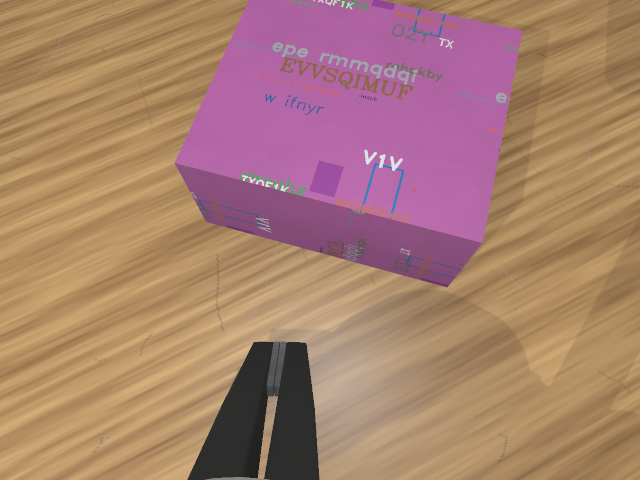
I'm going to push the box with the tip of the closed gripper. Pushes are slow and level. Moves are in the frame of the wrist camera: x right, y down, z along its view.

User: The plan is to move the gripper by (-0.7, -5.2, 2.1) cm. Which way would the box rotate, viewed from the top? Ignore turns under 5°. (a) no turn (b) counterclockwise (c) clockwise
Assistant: c

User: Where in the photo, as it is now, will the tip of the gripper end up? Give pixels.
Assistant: (267, 200)

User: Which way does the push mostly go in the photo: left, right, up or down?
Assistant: up

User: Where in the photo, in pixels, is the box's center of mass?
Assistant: (354, 132)

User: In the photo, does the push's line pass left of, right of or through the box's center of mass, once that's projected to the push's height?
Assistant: Left of it

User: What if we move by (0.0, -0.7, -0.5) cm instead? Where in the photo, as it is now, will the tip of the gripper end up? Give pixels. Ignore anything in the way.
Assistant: (279, 328)

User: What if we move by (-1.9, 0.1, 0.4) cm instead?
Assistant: (228, 345)
